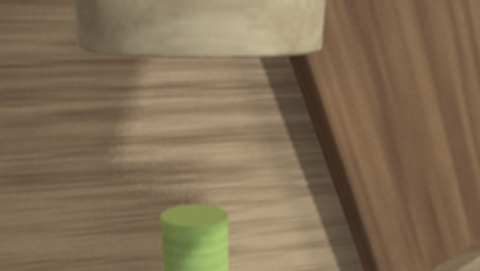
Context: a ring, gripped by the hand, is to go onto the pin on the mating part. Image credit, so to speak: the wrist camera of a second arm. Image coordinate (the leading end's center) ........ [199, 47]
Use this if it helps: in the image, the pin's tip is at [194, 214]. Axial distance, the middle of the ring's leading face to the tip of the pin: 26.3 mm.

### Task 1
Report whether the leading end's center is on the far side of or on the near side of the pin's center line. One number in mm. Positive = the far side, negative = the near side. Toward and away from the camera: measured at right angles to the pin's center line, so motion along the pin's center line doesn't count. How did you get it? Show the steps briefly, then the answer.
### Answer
Leading end at [199, 47], pin at [194, 214]
Gap along the axis ≈ 26.3 mm
Pushed straight on, it lands at [201, 226]
Its miss has a component of 11.2 px to the near side
Scale that way ≈ 2.0 px/mm
Offset = 11.2 / 2.0 = 5.6 mm
Answer: -5.6
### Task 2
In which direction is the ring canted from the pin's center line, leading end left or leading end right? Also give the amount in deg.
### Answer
Left, 1°
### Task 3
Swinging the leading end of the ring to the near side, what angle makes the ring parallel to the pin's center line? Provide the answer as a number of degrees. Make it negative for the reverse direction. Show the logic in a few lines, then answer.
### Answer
If it were straight, the ring would be seen about 86° from end-on
It's seen about 86° from end-on
Its rear end leans 86 - 86 = 0°
Answer: 0
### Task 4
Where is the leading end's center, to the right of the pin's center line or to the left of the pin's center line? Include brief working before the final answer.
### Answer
Leading end at [199, 47], pin at [194, 214]
Gap along the axis ≈ 26.3 mm
Pushed straight on, it lands at [201, 226]
Its miss has a component of 6.8 px right
Scale that way ≈ 6.1 px/mm
Offset = 6.8 / 6.1 = 1.1 mm
Answer: Right
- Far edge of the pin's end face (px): [194, 204]
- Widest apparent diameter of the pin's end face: 67 px
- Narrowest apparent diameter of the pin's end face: 22 px
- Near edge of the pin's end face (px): [194, 226]
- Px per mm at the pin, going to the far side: 1.9
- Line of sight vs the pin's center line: 72°
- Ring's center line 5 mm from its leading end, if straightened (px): [199, 8]
